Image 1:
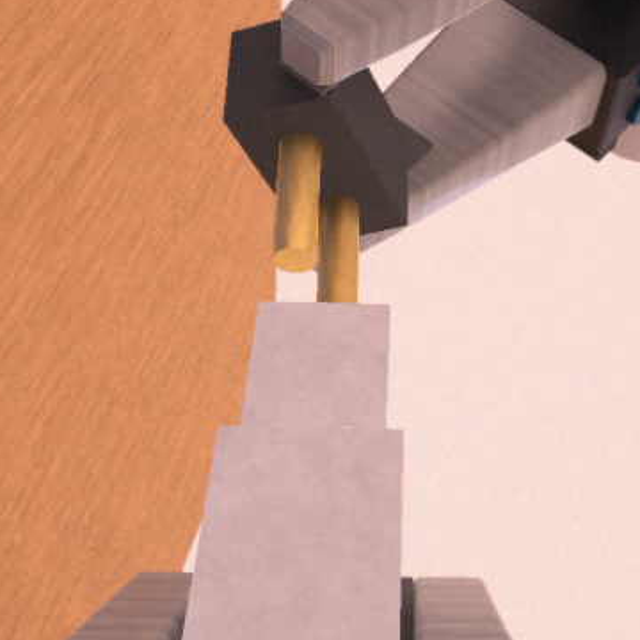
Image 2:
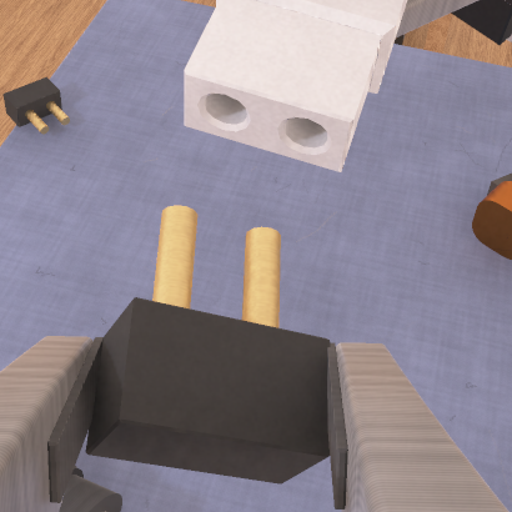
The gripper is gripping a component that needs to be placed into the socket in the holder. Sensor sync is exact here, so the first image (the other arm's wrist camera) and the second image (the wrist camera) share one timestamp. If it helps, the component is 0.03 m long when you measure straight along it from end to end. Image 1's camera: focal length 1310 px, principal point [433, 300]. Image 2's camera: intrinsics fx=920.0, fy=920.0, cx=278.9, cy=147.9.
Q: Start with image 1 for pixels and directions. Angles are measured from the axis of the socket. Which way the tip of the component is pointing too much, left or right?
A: It points too much to the right.

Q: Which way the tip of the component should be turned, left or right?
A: It should be turned to the left.

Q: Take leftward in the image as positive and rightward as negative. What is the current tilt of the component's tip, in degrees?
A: -2.9°

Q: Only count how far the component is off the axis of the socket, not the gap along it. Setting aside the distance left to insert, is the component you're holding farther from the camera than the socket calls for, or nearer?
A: Farther

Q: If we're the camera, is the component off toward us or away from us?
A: away from us

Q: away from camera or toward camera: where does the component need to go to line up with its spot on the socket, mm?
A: toward camera, 0.6 mm

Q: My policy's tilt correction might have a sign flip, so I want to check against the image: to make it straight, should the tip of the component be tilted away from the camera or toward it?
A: The tip should be tilted toward the camera.

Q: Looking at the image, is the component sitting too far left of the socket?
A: Yes

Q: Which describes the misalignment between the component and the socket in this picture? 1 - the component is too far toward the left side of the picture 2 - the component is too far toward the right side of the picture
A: 1
